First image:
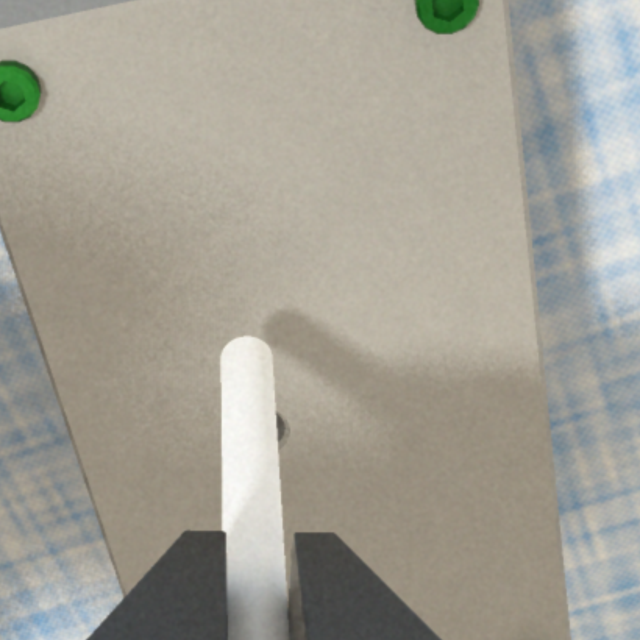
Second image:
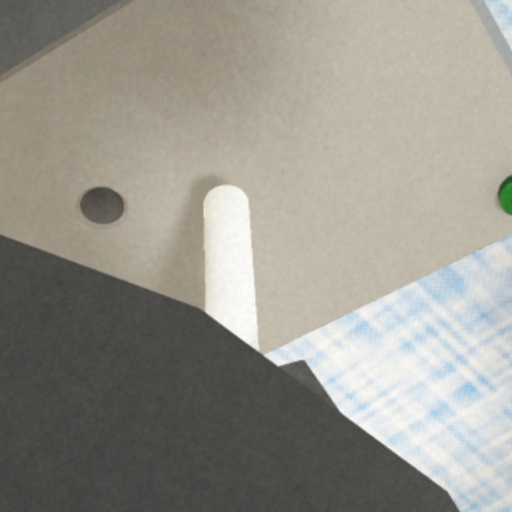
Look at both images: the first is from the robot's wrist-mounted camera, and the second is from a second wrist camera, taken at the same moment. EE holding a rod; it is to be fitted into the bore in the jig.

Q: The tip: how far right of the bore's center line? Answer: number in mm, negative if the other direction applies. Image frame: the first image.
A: -1.2
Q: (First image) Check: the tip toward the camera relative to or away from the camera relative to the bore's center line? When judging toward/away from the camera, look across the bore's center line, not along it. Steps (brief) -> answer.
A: The first image: tip at (246, 356), bore at (260, 431)
The second image: tip at (226, 202), bore at (102, 208)
Let g be the gap along the axis, d the offset away from the first image's camera, and s the offset to the right in the first image
s ≈ -1.2 mm
In the first image it looks -7.3 mm out along the axis: 0.59 g + 0.81 d + 0.01 s = -7.3
In the second image it looks 13.5 mm across the axis (right is positive): -0.86 d + 0.51 s = 13.5
Solving: g = 10.2 mm, d = -16.4 mm
So: Toward
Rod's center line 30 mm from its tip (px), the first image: (253, 559)
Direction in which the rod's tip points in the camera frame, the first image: [0.00, -0.60, 0.80]
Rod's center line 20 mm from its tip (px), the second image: (231, 314)
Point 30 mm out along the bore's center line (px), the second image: (85, 370)
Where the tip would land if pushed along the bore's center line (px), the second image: (224, 154)
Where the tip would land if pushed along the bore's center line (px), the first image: (245, 301)
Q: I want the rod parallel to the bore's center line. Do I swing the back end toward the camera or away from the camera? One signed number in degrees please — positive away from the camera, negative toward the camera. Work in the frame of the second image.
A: 0
